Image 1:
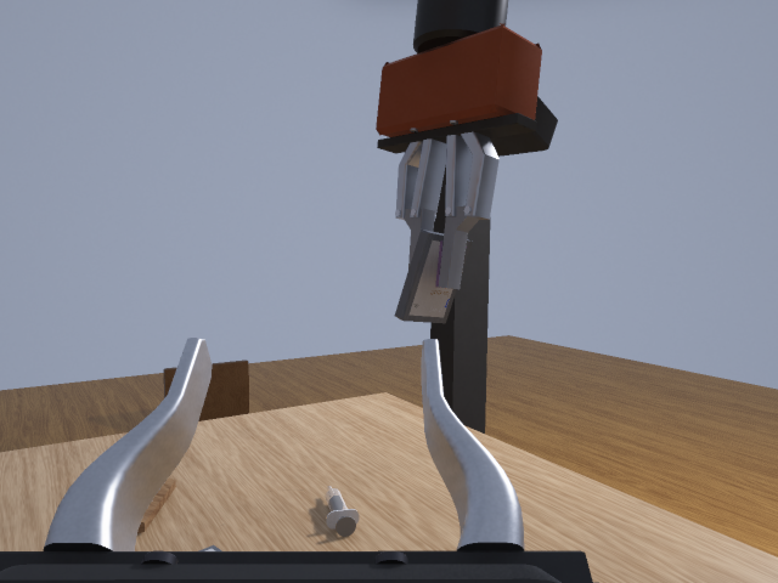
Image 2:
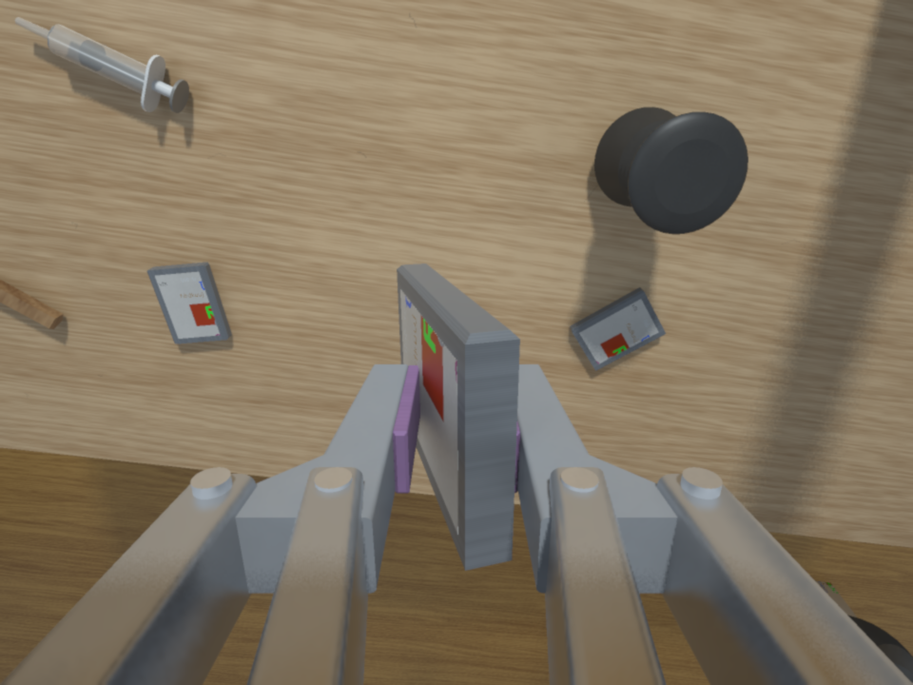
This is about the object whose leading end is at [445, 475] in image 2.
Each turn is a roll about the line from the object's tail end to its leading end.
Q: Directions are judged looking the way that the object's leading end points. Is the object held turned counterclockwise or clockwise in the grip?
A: Counterclockwise
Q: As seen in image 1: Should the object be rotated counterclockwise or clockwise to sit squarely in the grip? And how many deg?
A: 16 degrees counterclockwise
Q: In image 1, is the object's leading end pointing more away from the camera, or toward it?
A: Toward
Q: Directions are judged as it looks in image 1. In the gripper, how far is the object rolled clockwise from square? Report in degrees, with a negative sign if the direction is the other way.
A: 16
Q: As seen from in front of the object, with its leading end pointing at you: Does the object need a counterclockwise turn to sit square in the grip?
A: Yes
